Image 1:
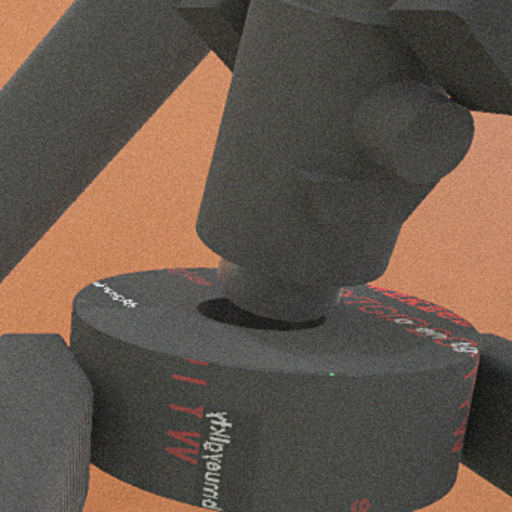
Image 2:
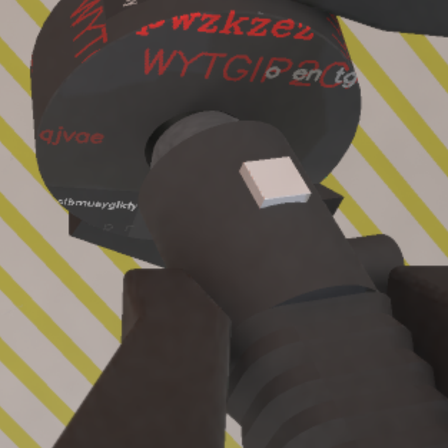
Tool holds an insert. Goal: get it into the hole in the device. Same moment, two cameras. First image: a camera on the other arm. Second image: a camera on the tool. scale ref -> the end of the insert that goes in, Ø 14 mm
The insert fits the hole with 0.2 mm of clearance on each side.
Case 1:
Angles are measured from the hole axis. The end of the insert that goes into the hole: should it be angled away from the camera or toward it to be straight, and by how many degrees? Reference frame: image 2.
Away from the camera, 4.7°
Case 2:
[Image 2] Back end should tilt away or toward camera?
toward
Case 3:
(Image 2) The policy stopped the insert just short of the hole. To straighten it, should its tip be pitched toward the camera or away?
Its tip should be pitched away from the camera.
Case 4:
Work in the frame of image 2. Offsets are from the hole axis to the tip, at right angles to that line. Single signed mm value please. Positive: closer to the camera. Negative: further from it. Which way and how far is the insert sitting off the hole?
3
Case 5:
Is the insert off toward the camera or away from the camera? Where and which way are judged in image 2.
toward the camera
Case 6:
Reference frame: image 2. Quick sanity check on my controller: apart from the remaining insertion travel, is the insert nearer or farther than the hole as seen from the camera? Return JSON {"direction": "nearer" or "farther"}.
{"direction": "nearer"}
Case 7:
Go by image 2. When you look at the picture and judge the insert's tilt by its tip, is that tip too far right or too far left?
The tip is too far left.
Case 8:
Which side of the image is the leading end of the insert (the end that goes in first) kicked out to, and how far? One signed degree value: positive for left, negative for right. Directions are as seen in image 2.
13.1°
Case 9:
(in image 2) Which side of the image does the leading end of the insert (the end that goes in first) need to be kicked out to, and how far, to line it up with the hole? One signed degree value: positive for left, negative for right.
-13.1°
